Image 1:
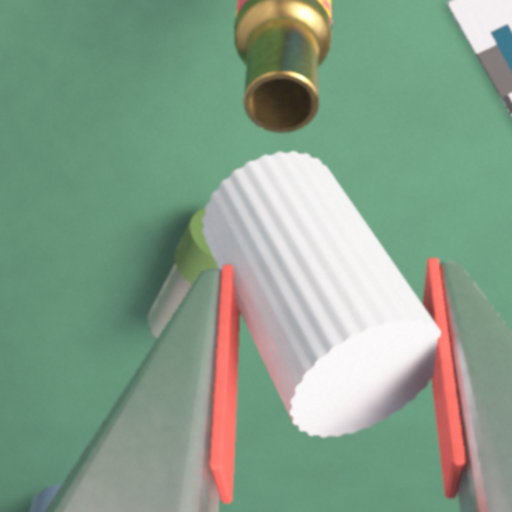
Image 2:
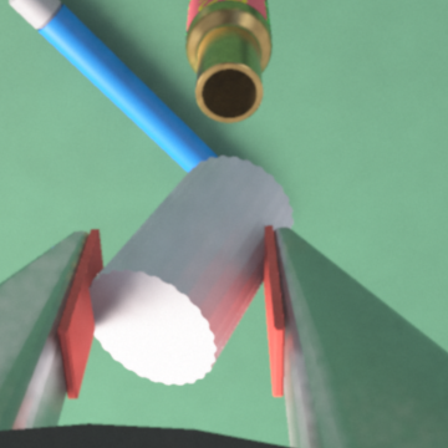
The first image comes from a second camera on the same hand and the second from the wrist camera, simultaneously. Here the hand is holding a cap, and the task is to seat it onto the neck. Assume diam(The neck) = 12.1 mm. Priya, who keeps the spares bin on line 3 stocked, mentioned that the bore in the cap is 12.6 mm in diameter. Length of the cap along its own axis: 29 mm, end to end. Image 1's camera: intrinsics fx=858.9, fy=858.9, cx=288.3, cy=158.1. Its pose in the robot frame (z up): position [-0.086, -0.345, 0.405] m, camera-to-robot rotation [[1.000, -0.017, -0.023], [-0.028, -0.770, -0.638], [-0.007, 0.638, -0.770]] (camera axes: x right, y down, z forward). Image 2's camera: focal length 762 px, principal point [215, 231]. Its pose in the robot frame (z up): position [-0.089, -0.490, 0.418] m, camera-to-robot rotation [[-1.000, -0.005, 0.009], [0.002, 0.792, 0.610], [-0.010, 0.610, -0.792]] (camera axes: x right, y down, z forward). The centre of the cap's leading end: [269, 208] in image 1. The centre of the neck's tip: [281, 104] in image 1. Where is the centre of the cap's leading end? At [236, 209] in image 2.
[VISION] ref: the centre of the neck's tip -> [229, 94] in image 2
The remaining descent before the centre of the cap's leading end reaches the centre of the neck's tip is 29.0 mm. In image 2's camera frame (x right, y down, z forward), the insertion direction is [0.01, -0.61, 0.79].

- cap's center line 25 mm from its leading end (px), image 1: [354, 354]
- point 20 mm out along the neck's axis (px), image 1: [279, 187]
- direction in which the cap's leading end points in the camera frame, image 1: [-0.39, -0.60, 0.70]
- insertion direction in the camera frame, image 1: [0.01, -0.64, 0.77]
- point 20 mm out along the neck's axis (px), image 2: [229, 153]
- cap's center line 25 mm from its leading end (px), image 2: [161, 310]
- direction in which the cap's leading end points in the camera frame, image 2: [0.40, -0.54, 0.74]
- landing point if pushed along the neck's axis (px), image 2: [234, 115]
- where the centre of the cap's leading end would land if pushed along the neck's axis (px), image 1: [274, 81]
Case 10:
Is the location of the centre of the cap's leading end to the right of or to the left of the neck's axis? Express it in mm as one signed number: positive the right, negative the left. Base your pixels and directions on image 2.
1
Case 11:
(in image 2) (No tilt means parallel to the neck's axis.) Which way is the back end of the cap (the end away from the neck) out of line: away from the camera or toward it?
Toward it
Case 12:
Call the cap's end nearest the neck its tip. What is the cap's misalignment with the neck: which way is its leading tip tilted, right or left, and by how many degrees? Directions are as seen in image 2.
Right, 23 degrees
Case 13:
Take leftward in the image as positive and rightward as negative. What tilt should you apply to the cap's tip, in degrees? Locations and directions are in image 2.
23°
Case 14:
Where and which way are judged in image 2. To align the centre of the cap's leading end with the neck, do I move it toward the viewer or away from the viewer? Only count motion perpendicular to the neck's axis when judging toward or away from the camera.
toward
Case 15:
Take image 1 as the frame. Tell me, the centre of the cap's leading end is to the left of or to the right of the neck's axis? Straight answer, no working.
left
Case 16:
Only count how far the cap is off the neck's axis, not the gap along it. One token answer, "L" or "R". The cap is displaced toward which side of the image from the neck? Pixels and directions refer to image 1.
L
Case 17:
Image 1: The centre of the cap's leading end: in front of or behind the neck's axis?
in front
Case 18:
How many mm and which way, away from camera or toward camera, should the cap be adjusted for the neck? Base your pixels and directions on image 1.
4 mm away from the camera.
